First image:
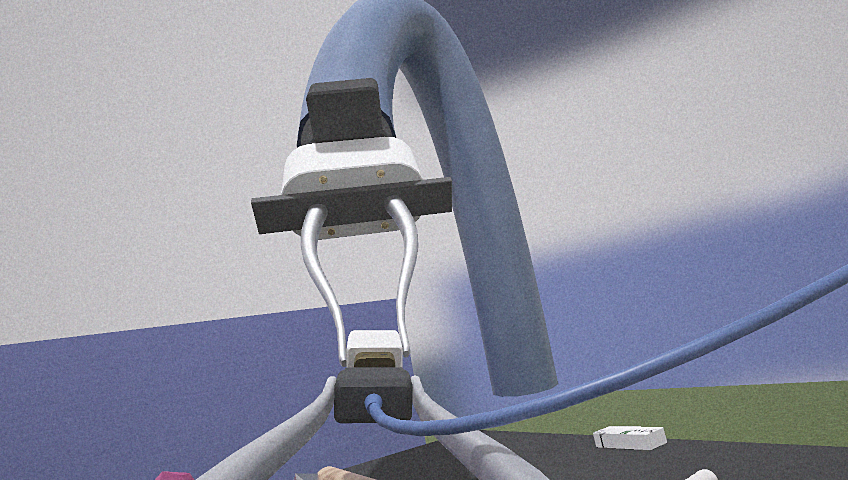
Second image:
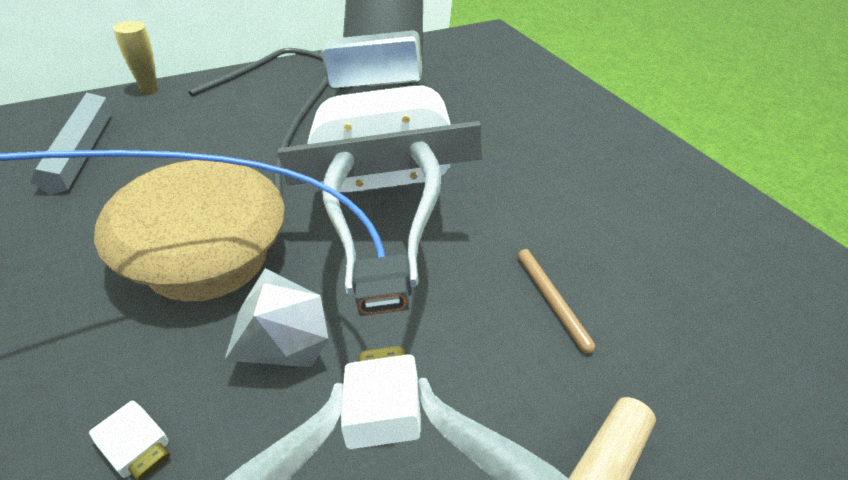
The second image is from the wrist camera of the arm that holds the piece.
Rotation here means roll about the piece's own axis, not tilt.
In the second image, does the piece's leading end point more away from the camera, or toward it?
Away

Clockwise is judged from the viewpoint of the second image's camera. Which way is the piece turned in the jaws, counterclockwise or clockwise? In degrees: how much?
8 deg counterclockwise

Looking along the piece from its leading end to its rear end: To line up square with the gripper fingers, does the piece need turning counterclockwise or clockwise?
Counterclockwise

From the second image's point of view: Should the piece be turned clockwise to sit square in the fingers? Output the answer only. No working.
Yes
